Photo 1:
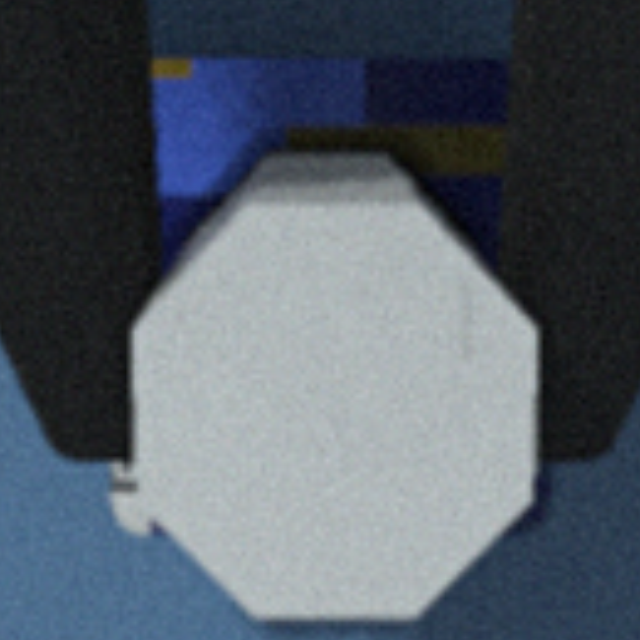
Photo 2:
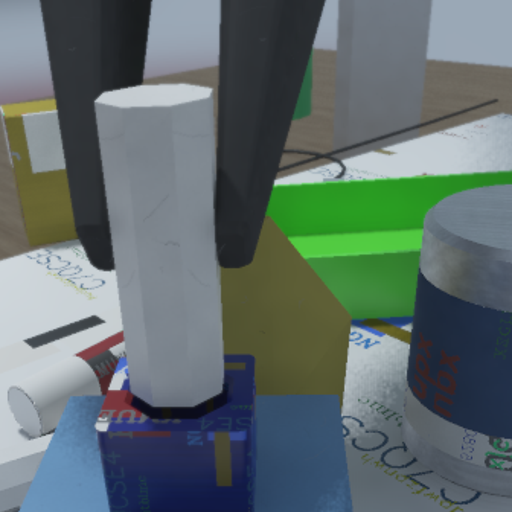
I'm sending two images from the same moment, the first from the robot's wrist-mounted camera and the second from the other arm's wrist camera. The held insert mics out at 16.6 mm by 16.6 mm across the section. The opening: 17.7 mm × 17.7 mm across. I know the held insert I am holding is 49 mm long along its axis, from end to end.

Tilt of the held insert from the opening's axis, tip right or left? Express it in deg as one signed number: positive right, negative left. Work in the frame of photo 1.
0

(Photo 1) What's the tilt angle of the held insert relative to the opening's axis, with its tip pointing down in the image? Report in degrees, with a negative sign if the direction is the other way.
0
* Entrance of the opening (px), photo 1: (332, 305)
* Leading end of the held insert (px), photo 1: (328, 305)
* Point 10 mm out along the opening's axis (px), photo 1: (332, 322)
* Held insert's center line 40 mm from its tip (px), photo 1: (333, 389)
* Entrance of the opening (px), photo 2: (180, 389)
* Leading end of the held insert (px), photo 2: (178, 382)
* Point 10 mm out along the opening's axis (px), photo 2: (175, 341)
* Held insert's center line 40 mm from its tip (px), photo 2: (159, 159)
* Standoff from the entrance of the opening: 1.5 mm
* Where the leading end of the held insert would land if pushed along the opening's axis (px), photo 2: (178, 389)
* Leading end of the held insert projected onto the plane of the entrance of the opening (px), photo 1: (328, 303)
